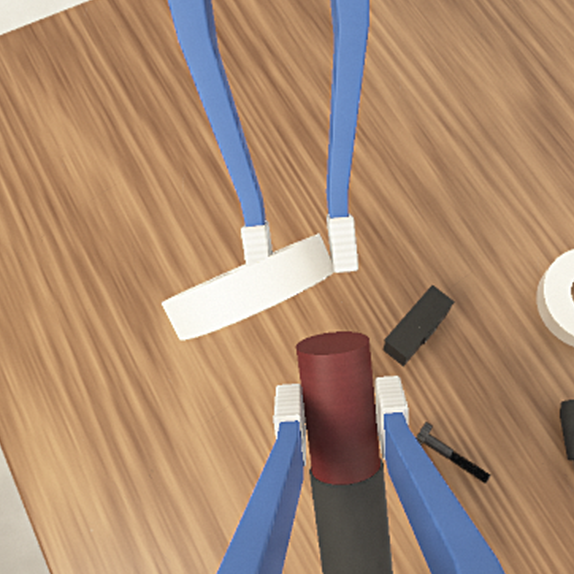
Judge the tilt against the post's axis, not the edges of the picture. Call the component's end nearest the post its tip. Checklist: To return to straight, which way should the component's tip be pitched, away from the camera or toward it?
The tip should be pitched 6° away from the camera.
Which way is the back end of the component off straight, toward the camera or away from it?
Away from the camera, by 6°.
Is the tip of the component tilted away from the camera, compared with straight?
No
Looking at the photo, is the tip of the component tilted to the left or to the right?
To the right.
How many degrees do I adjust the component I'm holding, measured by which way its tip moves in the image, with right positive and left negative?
-17°
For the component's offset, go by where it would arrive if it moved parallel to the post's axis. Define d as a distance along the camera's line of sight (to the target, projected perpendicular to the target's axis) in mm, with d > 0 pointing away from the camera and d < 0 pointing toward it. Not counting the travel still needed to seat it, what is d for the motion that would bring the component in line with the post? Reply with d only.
-25
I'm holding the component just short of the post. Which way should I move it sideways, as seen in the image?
Right.
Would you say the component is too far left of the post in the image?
Yes
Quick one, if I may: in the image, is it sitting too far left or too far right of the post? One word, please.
left
